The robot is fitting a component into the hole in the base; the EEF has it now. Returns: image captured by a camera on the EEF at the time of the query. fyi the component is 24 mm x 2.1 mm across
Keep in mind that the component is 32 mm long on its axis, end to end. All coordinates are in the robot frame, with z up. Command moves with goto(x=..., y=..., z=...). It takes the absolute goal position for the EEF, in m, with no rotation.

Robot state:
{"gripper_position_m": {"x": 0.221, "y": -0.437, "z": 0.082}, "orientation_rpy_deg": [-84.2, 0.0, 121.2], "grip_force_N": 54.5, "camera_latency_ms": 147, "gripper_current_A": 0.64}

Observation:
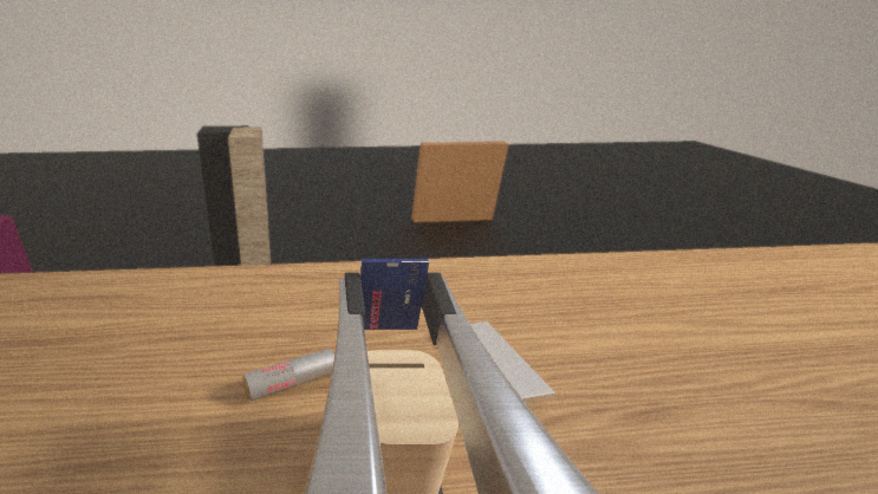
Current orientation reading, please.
[-84.2, 0.0, 121.2]
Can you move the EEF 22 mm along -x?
goto(x=0.199, y=-0.437, z=0.082)
